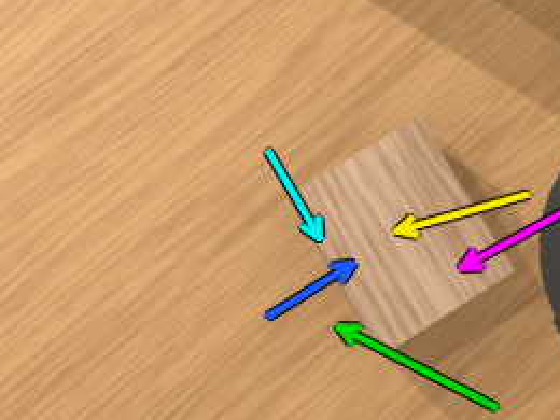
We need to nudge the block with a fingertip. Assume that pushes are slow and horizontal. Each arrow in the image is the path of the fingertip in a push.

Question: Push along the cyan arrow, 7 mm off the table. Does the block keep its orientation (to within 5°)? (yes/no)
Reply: no
